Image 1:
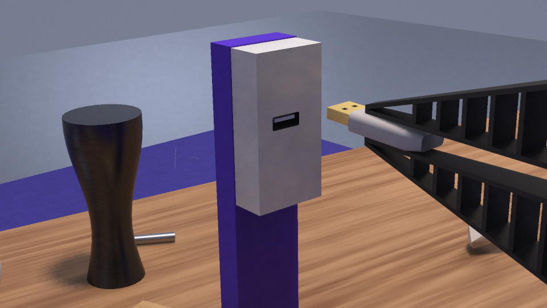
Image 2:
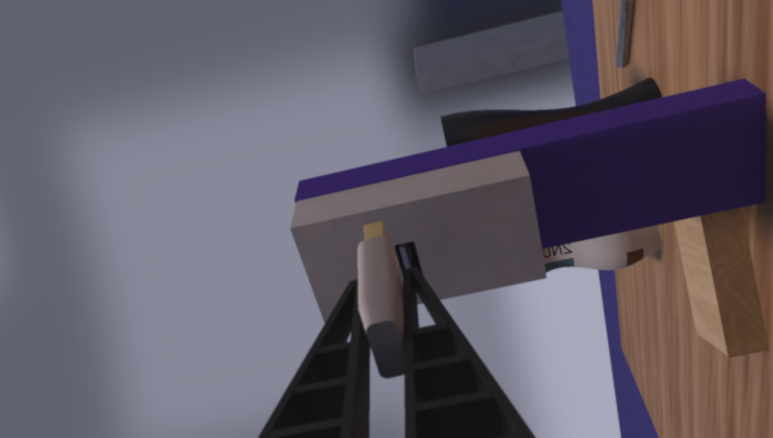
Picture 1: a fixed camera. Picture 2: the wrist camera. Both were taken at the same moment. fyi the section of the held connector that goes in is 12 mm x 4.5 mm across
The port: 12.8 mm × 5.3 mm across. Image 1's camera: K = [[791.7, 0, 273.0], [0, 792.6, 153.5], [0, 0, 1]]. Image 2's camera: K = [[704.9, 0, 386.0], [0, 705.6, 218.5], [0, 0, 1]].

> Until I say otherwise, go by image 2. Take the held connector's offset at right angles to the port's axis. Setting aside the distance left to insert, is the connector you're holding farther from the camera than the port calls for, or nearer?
Nearer
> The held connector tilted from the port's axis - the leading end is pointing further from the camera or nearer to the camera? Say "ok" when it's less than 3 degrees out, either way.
further
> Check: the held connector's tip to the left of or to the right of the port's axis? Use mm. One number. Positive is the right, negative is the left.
-7.3
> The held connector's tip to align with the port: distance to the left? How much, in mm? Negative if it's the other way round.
-7.3
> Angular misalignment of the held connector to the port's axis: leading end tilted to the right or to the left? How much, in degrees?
left, 2.6 degrees
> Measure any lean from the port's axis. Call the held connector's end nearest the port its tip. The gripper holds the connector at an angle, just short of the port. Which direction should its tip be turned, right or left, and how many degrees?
Right, 2.6 degrees
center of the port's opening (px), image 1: (286, 121)
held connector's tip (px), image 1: (337, 109)
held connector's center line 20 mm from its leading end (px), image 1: (379, 123)
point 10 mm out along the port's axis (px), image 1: (303, 127)
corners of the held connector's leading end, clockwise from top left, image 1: (326, 106), (349, 100), (348, 112), (326, 118)
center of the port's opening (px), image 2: (409, 263)
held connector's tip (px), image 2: (379, 244)
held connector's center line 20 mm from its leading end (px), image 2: (382, 287)
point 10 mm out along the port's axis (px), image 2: (410, 285)
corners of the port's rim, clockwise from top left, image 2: (393, 245), (414, 240), (424, 281), (405, 285)
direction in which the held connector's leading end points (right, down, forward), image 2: [-0.04, -0.41, 0.91]
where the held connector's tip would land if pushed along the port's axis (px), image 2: (380, 219)
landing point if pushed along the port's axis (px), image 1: (315, 103)
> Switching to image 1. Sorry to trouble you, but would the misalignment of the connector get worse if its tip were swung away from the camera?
No
